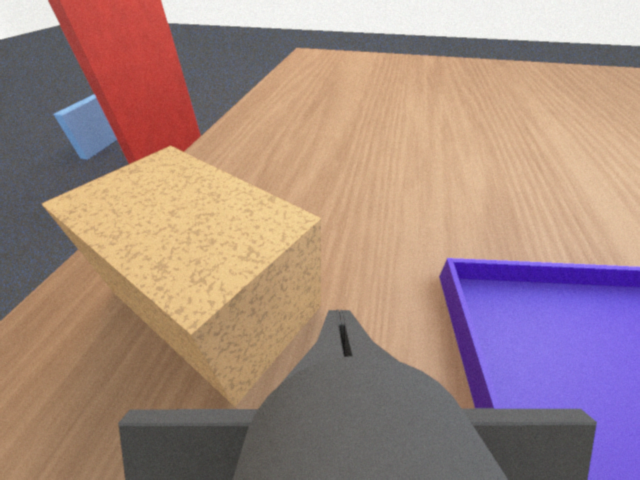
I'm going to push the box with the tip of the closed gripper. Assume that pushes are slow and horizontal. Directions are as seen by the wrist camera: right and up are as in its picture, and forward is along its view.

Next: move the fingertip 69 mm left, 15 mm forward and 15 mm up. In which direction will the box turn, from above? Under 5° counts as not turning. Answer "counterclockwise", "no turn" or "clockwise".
clockwise

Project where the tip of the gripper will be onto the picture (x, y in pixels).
(215, 291)

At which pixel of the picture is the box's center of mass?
(199, 261)
